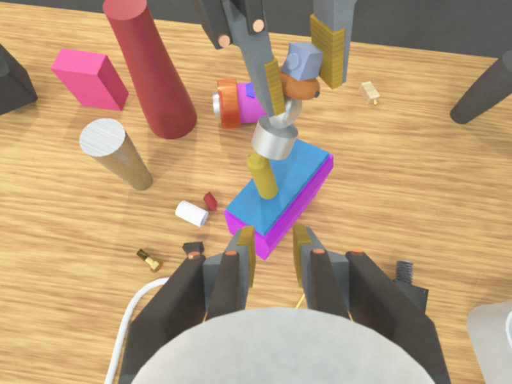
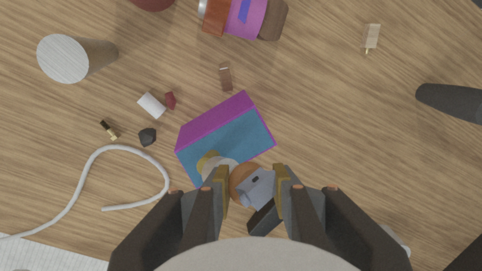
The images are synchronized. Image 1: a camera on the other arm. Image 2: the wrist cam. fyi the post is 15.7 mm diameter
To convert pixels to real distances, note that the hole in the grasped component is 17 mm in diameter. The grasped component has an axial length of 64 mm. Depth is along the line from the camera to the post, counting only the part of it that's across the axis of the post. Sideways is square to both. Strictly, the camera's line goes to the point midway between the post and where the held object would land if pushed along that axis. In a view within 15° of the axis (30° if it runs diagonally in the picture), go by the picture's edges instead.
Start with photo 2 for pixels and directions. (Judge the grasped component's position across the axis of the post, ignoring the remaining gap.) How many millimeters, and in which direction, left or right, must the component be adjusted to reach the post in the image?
10.2 mm, left

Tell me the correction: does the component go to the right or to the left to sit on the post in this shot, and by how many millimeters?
To the left, 10.2 millimeters

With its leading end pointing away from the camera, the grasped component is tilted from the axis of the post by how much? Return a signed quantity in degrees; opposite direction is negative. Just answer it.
22

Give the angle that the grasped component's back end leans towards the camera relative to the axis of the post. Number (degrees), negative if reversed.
22

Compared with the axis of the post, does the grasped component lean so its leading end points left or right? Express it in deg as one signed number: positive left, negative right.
26

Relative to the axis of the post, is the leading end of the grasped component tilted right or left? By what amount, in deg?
Left, 26°
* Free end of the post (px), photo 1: [257, 158]
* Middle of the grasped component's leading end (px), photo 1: [270, 147]
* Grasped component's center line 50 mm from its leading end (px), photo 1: [299, 74]
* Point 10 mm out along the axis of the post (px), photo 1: [253, 149]
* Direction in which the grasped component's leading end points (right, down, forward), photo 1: [-0.29, 0.71, 0.64]
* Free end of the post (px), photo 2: [205, 167]
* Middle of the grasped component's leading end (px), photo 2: [216, 172]
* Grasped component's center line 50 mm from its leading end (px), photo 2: [252, 185]
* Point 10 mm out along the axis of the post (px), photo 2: [203, 170]
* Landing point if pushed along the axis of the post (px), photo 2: [218, 170]
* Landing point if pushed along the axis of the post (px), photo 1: [272, 154]

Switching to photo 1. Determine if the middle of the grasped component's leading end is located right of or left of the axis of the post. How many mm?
Right, 10.6 mm

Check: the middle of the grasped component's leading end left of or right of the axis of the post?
Right
